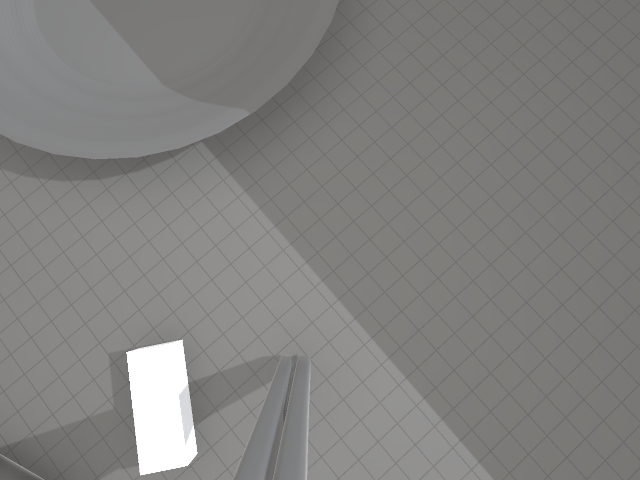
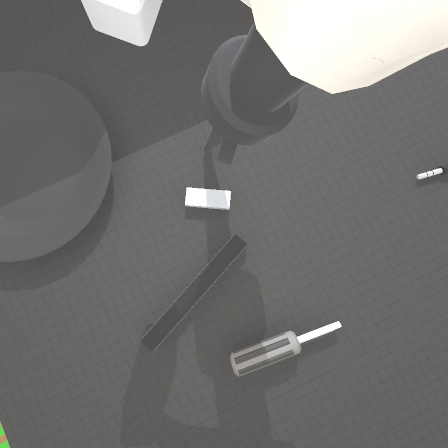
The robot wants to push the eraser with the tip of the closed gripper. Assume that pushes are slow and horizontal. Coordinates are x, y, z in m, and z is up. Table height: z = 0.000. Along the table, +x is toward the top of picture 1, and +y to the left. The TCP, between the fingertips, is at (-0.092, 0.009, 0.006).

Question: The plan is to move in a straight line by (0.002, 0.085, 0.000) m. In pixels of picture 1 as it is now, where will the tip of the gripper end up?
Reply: (118, 355)

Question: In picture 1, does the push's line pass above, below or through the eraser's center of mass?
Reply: Above it

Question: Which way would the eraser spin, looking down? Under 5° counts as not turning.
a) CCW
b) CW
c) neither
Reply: a
